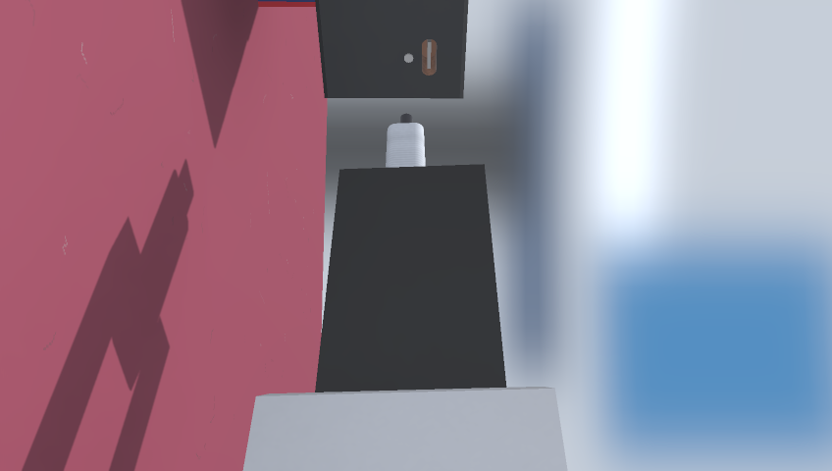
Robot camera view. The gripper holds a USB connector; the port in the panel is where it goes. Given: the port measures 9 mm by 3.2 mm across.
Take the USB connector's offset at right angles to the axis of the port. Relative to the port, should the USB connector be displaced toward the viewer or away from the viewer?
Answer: Toward the viewer
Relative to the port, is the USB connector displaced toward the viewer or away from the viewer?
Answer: Away from the viewer
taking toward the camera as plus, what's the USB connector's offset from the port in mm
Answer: -3.1 mm
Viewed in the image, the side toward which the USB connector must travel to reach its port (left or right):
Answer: Right
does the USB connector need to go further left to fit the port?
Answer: no
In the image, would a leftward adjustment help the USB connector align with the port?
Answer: No
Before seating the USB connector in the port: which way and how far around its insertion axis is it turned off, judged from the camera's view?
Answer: counterclockwise 3°
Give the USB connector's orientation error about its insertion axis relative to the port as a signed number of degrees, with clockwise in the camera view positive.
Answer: -3°
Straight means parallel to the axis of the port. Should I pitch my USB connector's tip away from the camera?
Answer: No.
